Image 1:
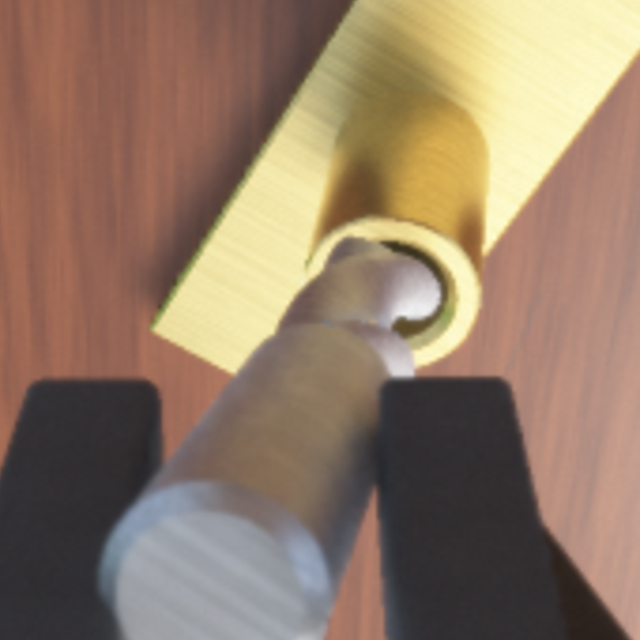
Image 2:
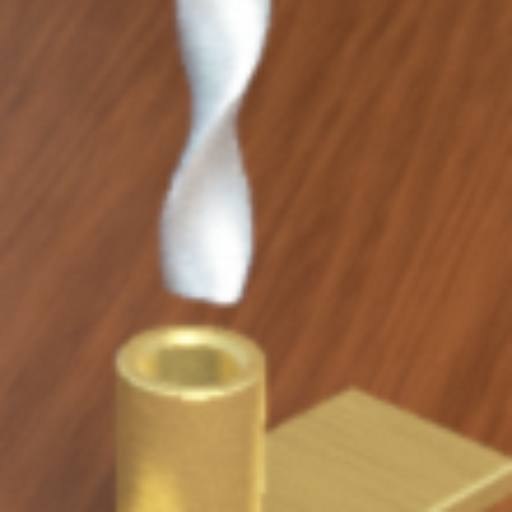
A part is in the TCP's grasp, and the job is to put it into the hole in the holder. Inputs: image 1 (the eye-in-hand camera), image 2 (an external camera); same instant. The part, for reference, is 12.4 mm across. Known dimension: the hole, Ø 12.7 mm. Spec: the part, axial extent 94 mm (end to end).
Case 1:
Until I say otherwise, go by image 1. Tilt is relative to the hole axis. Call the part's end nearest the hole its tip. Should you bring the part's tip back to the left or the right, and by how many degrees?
The left, 4°

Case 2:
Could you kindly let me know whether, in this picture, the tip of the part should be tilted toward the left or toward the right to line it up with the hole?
The tip should be tilted toward the left.

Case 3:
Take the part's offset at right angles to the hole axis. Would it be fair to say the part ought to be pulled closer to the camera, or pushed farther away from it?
pushed

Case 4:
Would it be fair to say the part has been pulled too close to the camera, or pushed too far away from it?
pulled

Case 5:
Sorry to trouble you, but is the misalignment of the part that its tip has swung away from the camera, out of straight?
Yes

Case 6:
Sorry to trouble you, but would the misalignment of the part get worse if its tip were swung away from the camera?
Yes

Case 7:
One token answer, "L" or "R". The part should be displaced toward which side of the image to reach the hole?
R
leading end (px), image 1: (384, 277)
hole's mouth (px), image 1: (389, 296)
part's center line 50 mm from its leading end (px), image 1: (321, 394)
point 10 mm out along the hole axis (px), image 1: (381, 346)
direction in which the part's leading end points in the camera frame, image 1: [0.12, -0.24, 0.96]
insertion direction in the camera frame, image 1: [0.11, -0.56, 0.82]
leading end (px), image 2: (201, 294)
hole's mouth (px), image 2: (191, 358)
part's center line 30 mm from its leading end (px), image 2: (217, 70)
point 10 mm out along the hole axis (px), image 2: (193, 291)
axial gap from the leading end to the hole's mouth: 6 mm
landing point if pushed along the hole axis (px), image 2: (200, 336)
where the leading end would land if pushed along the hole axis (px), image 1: (389, 246)
